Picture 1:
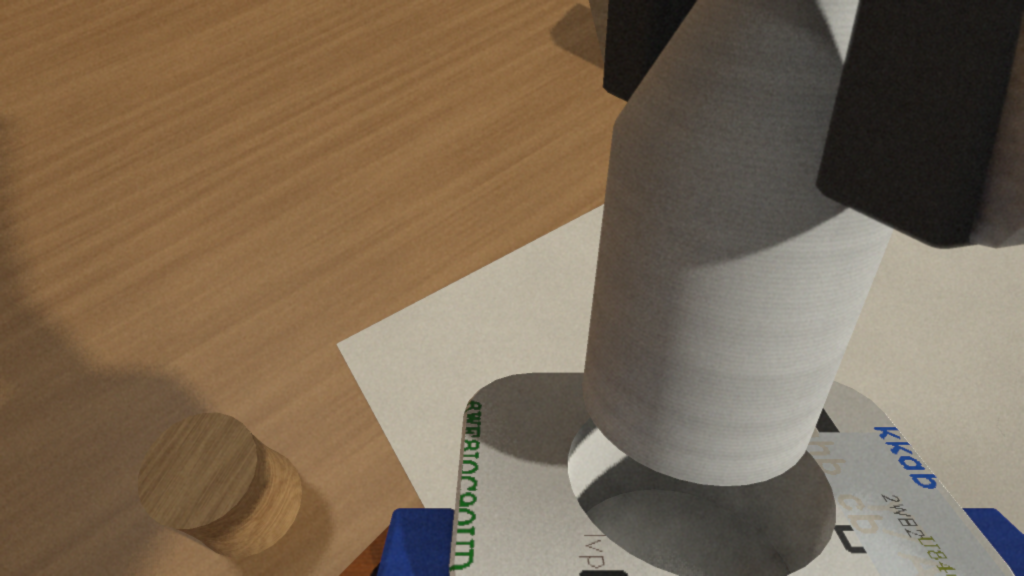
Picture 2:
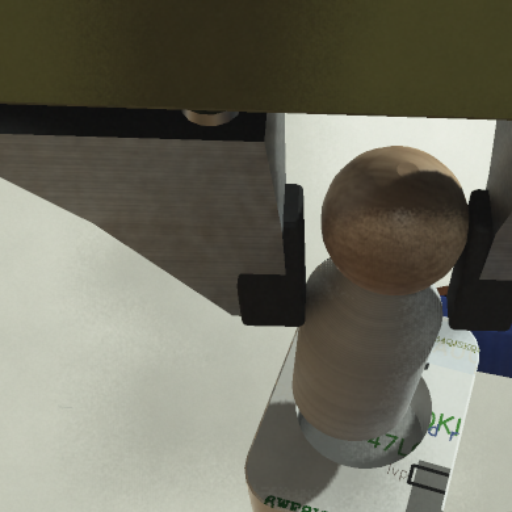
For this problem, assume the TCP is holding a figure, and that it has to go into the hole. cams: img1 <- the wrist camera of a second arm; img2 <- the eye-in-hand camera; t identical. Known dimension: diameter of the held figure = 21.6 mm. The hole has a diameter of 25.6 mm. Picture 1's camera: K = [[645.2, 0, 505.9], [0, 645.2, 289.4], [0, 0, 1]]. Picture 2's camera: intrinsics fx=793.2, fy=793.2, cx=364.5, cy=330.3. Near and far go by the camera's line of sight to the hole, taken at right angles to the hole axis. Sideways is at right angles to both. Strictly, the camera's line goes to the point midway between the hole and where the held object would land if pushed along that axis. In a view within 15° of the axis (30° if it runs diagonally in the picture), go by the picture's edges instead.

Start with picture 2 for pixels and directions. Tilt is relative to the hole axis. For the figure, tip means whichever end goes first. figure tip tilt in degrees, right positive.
-5

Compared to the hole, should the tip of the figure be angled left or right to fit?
Right.

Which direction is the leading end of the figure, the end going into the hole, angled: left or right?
left

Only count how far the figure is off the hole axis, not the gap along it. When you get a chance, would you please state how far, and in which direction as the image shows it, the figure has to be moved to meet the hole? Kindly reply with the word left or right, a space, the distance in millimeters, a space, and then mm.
right 3 mm

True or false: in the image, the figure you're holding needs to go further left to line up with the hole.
False
